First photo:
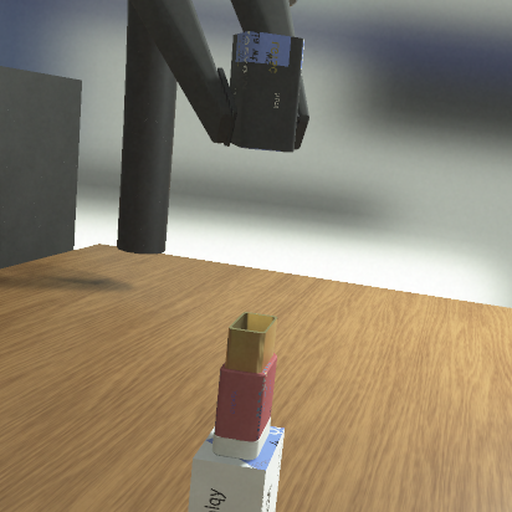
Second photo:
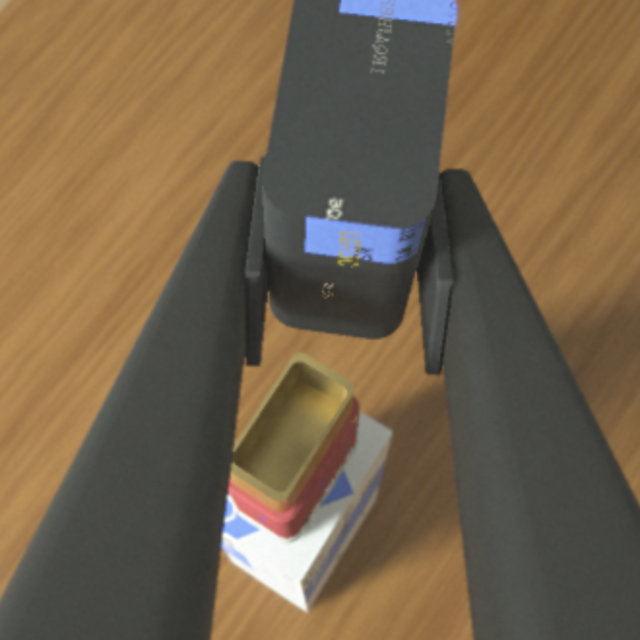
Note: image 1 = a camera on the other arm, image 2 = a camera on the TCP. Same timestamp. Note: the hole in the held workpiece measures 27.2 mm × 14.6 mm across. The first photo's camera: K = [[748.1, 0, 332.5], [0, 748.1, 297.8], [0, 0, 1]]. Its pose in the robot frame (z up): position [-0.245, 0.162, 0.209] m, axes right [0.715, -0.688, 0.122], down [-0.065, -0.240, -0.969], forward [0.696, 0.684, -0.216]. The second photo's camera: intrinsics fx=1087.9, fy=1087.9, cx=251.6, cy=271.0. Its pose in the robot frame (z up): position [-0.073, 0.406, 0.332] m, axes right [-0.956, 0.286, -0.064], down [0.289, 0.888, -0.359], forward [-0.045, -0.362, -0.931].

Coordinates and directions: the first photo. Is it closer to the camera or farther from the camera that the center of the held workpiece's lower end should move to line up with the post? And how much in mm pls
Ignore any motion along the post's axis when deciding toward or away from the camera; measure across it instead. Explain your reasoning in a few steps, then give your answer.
The first photo: bottom at (258, 146), post at (254, 322)
The second photo: bottom at (347, 228), post at (289, 425)
Let g be the gap along the axis, d the offset away from the first photo's camera, and s the offset to the right in the first photo
s ≈ -4.5 mm
In the first photo it looks 55.9 mm out along the axis: 0.97 g + 0.26 d = 55.9
In the second photo it looks 24.2 mm out along the axis: 0.23 g - 0.85 d + 0.48 s = 24.2
Solving: g = 61.5 mm, d = -14.4 mm
Final answer: 14.4 mm farther
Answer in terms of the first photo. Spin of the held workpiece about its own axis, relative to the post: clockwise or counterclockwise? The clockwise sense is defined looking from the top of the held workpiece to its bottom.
counterclockwise
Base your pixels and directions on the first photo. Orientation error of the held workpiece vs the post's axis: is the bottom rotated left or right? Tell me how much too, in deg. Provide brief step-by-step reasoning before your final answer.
Bottom at (258, 146)
30 mm back along its center line: (266, 47)
If it were straight, that would be at (268, 48)
The difference has a component of 1.6 px left
At about 3.26 px/mm, that's 1.6 / 3.26 = 0.5 mm
Its top leans asin(0.5 / 30) = 1° that way, so its bottom points right
Final answer: 1° right
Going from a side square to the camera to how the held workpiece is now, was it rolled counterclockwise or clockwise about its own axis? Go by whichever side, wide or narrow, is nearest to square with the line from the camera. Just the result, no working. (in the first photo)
counterclockwise
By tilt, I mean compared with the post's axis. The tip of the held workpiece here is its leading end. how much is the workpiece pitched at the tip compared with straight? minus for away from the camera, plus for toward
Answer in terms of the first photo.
-2°
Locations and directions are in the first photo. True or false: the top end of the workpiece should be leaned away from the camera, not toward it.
True
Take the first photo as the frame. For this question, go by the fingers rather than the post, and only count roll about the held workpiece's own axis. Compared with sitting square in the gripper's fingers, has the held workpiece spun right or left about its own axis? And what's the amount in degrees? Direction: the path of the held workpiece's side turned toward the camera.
6° left
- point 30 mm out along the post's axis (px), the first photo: (262, 239)
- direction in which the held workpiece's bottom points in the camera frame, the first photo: [-0.11, 0.96, 0.25]
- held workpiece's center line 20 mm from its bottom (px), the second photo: (355, 154)
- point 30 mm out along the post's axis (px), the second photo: (283, 381)
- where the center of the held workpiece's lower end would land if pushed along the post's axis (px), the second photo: (341, 361)
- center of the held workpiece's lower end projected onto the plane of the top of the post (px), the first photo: (240, 332)
